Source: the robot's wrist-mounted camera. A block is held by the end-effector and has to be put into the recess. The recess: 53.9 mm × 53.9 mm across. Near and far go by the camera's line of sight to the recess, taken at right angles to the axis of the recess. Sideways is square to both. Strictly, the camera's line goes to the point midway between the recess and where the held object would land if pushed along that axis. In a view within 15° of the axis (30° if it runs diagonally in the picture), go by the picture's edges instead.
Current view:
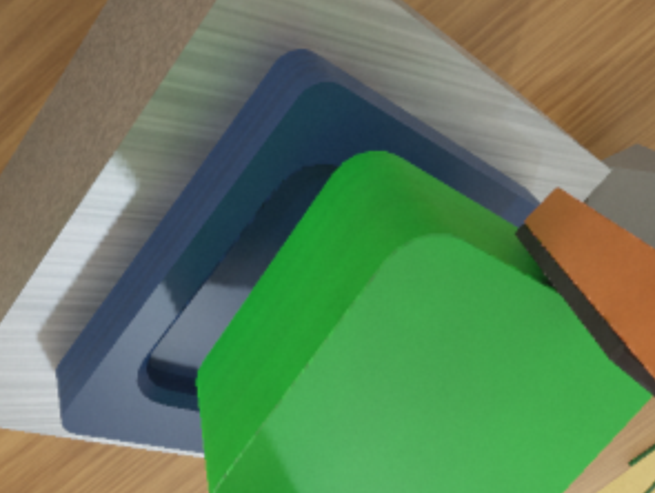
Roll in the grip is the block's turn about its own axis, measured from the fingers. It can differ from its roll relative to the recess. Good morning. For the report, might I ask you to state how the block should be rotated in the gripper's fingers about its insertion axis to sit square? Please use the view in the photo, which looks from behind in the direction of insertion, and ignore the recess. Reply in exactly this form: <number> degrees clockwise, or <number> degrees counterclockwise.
6.0 degrees clockwise
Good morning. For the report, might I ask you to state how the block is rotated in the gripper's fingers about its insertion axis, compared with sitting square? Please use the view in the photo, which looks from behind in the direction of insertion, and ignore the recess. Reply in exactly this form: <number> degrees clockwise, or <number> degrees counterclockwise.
6.0 degrees counterclockwise
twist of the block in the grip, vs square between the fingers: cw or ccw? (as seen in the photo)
ccw
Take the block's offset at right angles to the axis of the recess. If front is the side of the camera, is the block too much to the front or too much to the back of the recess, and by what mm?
Too much to the front, 4 mm.
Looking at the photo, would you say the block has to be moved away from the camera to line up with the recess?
Yes
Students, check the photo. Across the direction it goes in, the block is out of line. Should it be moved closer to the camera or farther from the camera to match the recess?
Farther
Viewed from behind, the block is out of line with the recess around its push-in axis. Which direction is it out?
Counterclockwise
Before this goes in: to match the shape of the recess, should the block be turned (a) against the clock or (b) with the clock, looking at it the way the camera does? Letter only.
b
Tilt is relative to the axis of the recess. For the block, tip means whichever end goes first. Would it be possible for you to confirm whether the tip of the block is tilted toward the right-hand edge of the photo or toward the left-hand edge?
It is tilted toward the right-hand edge.
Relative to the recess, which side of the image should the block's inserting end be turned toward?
Left
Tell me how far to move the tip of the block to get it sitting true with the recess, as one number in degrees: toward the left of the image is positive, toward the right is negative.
3.2°
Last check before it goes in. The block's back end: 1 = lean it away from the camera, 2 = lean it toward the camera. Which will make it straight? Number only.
1
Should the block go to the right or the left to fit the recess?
It should go to the left.
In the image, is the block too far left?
No
